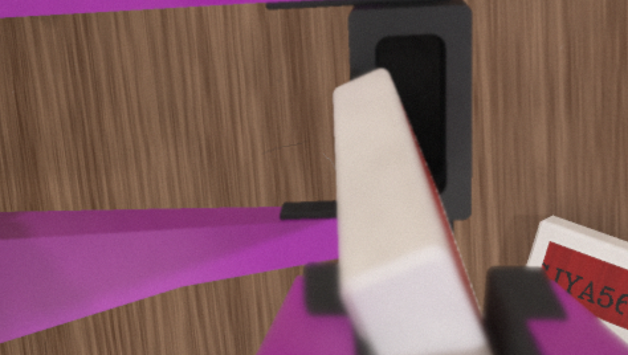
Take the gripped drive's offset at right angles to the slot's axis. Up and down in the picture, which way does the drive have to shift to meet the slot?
Up

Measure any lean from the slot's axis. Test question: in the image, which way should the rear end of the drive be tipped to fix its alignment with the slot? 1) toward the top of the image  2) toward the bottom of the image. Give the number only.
1

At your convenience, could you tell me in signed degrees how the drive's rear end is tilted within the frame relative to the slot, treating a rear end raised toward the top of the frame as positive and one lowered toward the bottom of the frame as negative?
-2°

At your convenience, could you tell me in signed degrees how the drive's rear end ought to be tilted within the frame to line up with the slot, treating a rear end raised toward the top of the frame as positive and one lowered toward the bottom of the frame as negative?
+2°

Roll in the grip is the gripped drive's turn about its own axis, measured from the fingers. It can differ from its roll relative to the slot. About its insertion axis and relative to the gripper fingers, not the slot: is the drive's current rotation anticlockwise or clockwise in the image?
anticlockwise

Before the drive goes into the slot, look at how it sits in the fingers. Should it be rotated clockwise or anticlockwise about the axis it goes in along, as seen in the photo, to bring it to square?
It should be rotated clockwise.

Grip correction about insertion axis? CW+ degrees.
+25°

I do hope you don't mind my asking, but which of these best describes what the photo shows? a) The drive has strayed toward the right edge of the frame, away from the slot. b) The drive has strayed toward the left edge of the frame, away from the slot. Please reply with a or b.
b

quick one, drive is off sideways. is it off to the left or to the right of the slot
to the left

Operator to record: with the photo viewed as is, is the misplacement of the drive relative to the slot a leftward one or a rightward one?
Leftward

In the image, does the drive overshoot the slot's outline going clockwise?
No.

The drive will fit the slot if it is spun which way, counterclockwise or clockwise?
clockwise

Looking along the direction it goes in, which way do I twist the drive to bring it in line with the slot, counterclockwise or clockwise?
Twist it 21° clockwise.

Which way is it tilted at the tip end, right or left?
left
